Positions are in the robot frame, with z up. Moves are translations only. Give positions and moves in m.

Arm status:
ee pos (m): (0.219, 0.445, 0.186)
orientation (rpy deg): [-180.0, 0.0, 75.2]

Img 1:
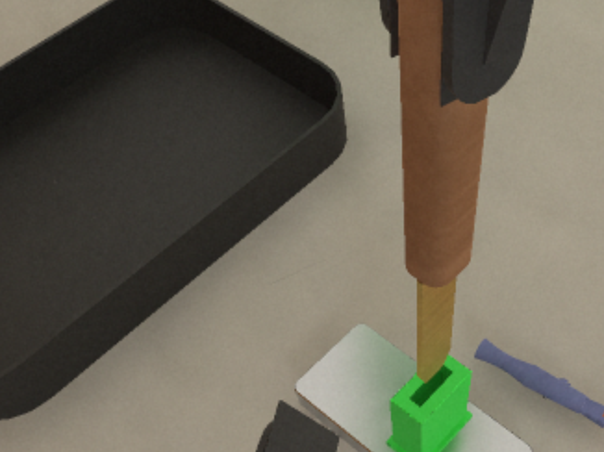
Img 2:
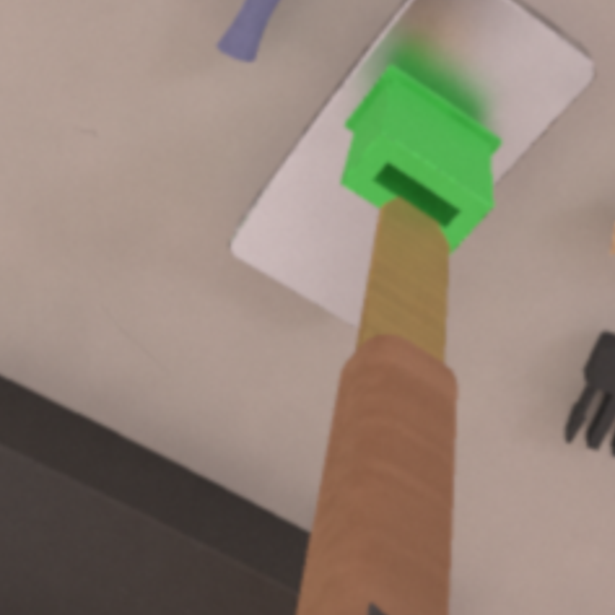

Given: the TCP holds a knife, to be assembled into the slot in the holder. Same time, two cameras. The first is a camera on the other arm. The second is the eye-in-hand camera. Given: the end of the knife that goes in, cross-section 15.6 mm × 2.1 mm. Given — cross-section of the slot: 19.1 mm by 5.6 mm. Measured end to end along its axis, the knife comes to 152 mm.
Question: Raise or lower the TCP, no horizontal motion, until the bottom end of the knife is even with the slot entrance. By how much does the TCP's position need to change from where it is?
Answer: (0.000, 0.000, -0.010)
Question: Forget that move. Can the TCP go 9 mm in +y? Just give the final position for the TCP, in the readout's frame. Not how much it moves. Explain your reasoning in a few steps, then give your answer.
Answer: Now at (0.219, 0.445, 0.186)
Move by (0.000, 0.009, 0.000)
x: 0.219 + 0.000 = 0.219
y: 0.445 + 0.009 = 0.454
z: 0.186 + 0.000 = 0.186
Answer: (0.219, 0.454, 0.186)
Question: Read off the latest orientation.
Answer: [-180.0, 0.0, 75.2]
